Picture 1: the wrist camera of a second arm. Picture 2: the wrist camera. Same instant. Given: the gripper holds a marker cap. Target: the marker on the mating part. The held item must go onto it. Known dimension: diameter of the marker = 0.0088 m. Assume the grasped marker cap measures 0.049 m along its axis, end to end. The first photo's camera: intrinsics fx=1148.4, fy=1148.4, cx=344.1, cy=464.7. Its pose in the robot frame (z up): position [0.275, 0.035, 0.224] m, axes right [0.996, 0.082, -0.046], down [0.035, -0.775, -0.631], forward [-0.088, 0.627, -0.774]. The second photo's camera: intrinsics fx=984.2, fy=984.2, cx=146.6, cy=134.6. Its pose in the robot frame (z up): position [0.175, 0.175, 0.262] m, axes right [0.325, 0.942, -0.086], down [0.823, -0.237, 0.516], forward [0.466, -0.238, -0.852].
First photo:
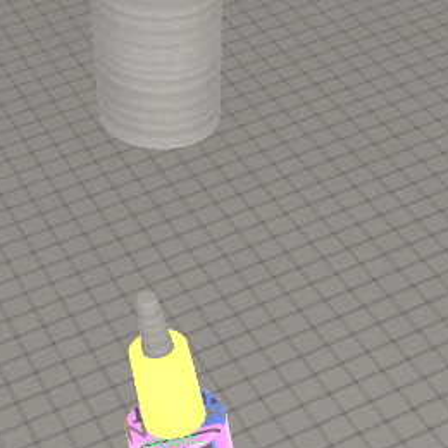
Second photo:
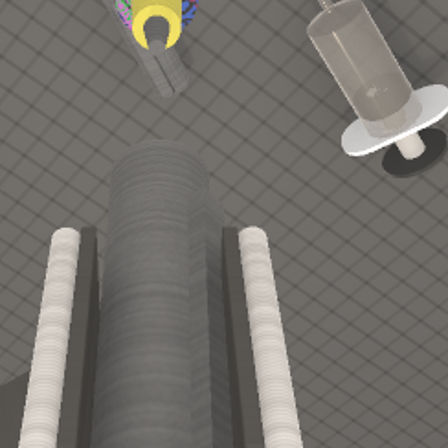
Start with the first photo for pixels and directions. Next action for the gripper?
Tilt the marker cap's tail end 8.3° left and 7.4° away from the camera, pivoting on its leading end. Shift the marker cap 6 mm left and 4 mm away from the camera. Then slide it straight on.

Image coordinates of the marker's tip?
(145, 297)

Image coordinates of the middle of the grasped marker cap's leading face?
(159, 115)

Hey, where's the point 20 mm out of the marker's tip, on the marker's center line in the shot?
(112, 159)

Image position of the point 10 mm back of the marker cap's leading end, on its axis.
(157, 32)

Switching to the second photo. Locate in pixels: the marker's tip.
(156, 48)

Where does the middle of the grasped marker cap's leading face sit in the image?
(159, 176)

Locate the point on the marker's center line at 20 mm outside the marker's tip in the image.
(156, 103)

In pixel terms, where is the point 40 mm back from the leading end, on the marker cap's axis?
(155, 430)

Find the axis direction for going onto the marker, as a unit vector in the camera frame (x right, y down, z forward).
[0.01, -0.46, 0.89]

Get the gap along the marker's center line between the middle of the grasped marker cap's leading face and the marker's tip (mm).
27 mm

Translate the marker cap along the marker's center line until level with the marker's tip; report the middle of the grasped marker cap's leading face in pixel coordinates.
(159, 92)

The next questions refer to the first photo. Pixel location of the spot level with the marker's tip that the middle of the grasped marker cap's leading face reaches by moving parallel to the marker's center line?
(198, 306)
